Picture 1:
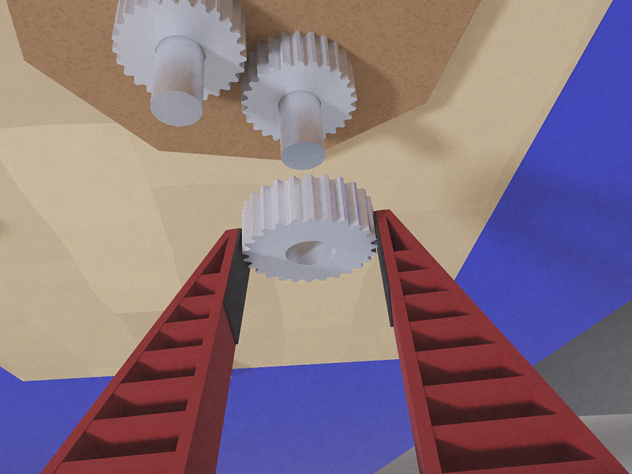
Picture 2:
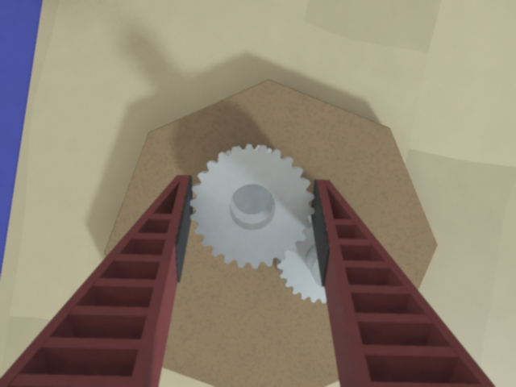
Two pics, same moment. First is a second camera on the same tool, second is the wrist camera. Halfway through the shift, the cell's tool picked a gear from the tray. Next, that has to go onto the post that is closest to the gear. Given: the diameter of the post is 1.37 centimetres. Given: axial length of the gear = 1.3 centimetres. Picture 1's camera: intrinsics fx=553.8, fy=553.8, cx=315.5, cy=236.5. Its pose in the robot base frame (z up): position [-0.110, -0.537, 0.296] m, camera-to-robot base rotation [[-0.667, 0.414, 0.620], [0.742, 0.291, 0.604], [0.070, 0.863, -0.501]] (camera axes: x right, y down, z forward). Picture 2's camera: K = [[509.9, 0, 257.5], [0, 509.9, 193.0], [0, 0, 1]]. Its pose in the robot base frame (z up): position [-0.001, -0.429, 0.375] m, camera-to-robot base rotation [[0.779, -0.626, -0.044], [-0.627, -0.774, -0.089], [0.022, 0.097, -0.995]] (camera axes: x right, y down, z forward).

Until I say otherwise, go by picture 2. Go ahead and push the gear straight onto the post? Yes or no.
Yes. It's lined up and straight, so slide it straight on.
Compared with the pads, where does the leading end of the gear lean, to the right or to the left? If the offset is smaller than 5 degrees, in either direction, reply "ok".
ok
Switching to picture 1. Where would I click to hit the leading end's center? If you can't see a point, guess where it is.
(307,212)
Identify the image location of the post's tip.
(303,156)
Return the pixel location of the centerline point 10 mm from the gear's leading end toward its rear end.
(309,242)
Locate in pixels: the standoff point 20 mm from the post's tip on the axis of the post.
(307,211)
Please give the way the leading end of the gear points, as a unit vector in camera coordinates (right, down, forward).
[-0.07, -0.87, 0.49]
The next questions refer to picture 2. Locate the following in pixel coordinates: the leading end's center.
(251,202)
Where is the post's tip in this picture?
(251,196)
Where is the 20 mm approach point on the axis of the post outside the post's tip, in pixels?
(251,202)
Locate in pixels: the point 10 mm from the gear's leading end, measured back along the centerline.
(252,205)
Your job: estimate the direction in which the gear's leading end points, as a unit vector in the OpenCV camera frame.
[-0.02, -0.09, 1.00]
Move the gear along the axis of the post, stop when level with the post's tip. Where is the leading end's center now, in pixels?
(251,196)
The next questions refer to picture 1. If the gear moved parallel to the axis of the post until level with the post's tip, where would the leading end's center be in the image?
(303,156)
